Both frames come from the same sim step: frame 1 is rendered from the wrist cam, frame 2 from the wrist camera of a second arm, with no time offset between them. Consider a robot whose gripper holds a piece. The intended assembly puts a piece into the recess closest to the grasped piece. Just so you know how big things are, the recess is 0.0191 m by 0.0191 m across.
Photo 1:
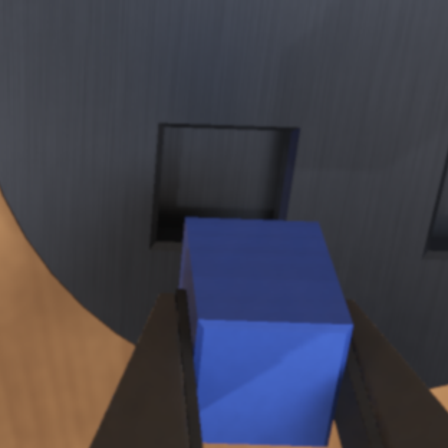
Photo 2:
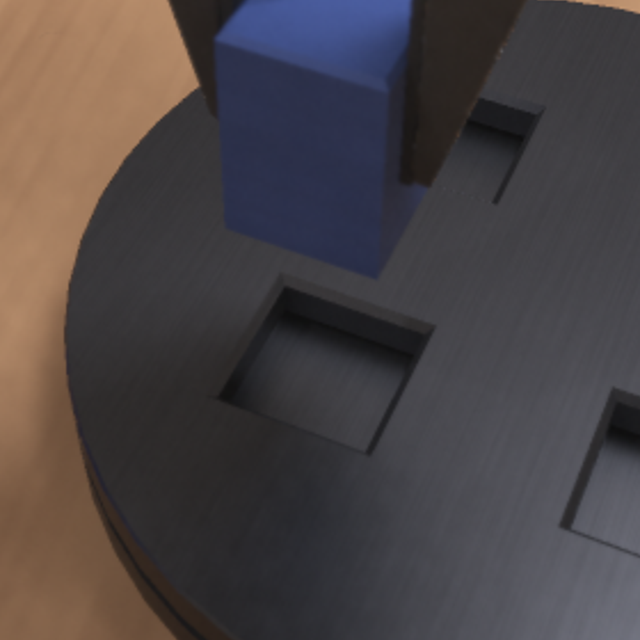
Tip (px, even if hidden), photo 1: [243, 275]
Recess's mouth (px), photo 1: [222, 191]
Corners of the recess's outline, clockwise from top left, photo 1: [164, 129], [292, 134], [275, 248], [156, 244]
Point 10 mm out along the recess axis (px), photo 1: [227, 220]
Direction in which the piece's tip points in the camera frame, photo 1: [0.02, -0.60, 0.80]
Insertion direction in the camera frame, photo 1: [0.02, -0.60, 0.80]
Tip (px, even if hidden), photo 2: [333, 203]
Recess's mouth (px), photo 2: [323, 359]
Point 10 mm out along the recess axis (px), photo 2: [324, 307]
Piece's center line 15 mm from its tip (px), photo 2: [336, 99]
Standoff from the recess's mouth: 27.4 mm
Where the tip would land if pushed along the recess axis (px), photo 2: [329, 359]
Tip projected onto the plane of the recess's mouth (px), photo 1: [226, 189]
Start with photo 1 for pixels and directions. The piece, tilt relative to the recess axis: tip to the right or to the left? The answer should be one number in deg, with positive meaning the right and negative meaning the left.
0
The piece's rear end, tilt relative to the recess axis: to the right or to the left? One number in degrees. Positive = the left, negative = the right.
0
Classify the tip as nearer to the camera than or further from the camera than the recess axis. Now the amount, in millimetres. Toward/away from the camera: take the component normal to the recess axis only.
Nearer, 0.1 mm
